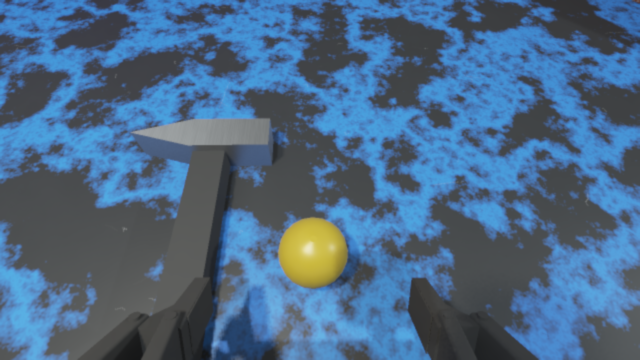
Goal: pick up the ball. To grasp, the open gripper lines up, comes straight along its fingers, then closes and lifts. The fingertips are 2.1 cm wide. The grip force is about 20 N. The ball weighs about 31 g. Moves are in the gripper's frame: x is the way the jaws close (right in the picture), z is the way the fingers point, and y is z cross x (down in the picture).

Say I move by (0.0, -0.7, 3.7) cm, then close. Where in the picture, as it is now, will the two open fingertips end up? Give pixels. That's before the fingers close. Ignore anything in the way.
(228, 247) and (392, 247)

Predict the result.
It's held firmly, and lifts cleanly.

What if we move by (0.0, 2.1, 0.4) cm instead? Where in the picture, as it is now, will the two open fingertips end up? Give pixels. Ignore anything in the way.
(217, 321) and (403, 321)

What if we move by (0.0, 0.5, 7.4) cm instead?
(243, 237) and (379, 237)
